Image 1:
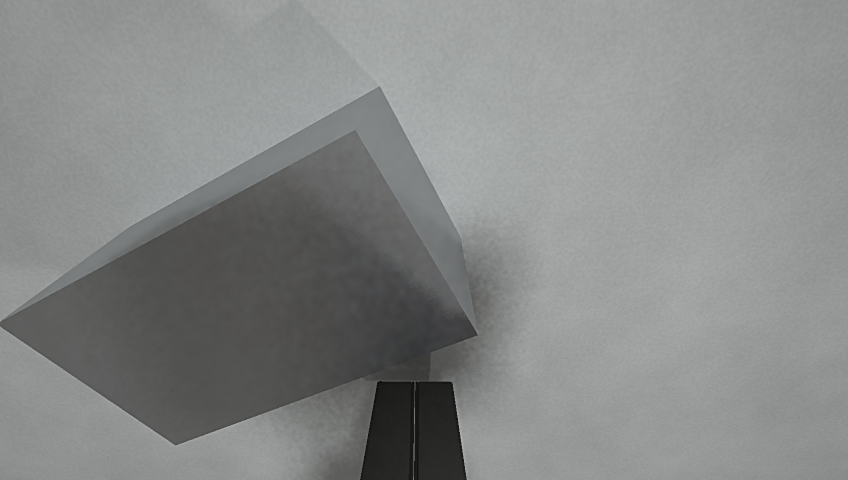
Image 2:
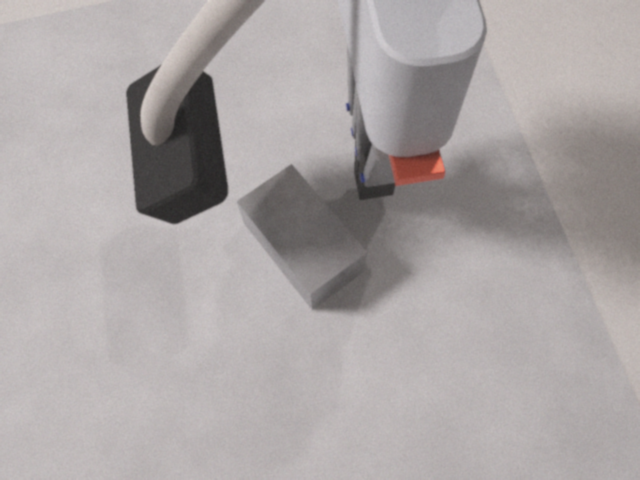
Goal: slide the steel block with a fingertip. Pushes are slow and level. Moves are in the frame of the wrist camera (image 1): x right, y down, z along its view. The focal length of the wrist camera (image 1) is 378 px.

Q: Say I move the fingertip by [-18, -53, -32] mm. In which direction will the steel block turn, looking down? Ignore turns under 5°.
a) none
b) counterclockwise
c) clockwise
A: b
